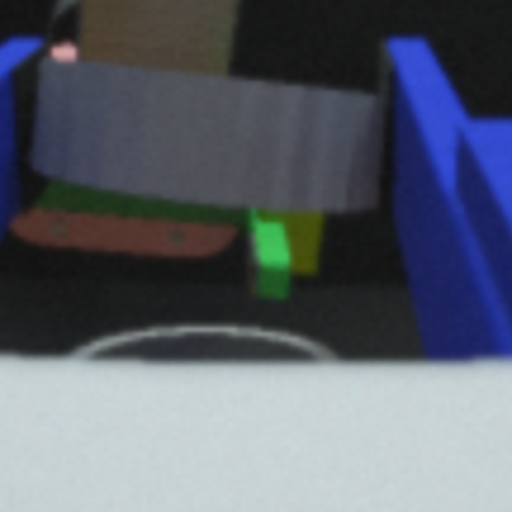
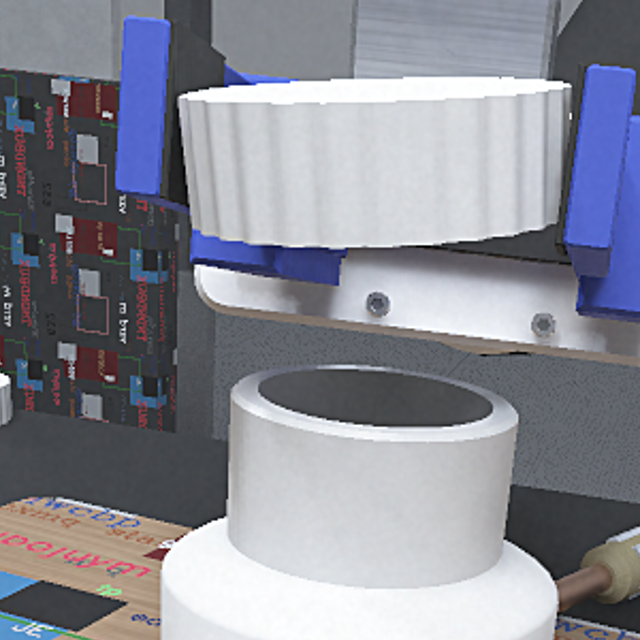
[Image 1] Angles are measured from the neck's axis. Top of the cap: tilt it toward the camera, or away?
Toward

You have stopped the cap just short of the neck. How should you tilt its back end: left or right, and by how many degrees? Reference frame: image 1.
Left, 7°

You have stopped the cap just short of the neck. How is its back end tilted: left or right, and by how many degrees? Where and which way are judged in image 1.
Right, 7°

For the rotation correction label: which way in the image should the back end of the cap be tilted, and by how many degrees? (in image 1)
Left, 7°

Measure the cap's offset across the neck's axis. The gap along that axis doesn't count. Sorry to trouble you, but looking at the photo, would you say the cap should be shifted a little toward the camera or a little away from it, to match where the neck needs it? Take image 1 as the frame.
toward

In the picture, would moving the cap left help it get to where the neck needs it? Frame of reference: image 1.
Yes

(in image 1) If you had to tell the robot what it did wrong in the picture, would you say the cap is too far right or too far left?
I'd say it's too far right.
